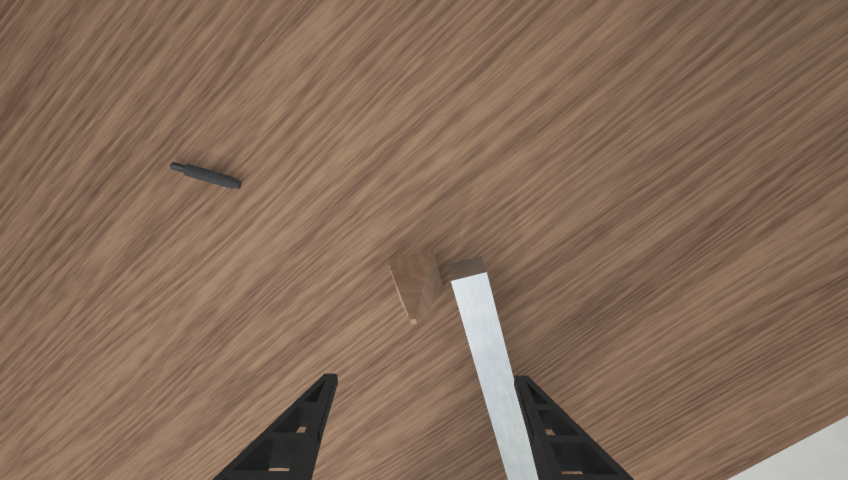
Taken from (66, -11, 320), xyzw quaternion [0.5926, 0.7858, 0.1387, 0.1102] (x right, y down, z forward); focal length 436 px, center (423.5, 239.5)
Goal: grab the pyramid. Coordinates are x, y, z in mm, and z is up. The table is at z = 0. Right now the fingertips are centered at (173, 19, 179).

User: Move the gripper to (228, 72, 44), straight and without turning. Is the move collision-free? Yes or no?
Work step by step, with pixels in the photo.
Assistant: Path of the gripper's tip: (425, 379) to (475, 336)
Height above the table: 179 mm to 44 mm
Nothing is in the way.
Answer: Yes

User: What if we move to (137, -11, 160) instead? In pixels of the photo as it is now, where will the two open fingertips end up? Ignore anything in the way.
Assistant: (291, 259) and (464, 260)

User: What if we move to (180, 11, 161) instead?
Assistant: (324, 361) and (483, 362)

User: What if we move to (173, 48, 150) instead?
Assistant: (412, 352) and (562, 354)

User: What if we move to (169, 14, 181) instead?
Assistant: (326, 372) and (506, 374)

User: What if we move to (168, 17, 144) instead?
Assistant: (351, 320) and (500, 321)

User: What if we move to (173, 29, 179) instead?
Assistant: (362, 384) and (537, 385)

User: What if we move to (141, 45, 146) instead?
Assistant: (424, 287) and (580, 288)

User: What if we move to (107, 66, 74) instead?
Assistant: (477, 189) and (597, 190)
